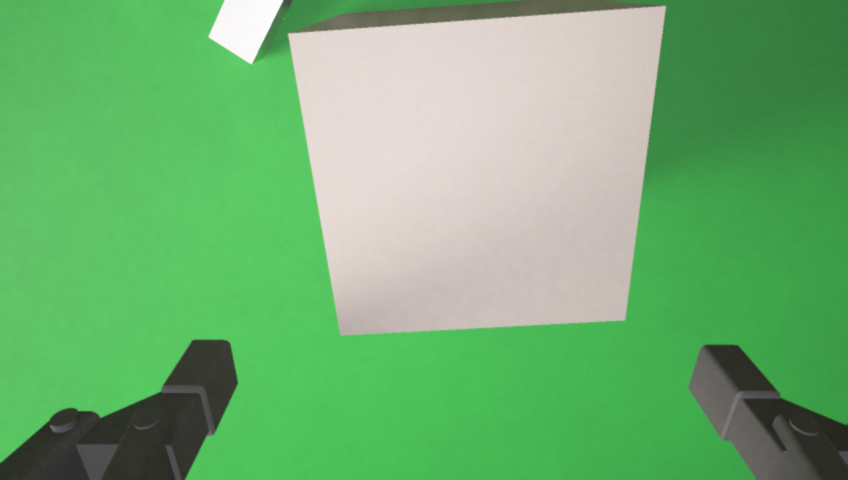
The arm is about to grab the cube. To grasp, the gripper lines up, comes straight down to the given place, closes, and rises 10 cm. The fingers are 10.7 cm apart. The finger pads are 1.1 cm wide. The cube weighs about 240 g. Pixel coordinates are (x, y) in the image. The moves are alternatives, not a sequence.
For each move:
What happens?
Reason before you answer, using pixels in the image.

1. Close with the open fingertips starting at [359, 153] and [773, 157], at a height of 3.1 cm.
Way in: a finger hits the cube at [335, 230].
Answer: A finger hits the cube on the way in.

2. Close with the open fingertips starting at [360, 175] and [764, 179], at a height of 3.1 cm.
Way in: a finger hits the cube at [337, 256].
Answer: A finger hits the cube on the way in.
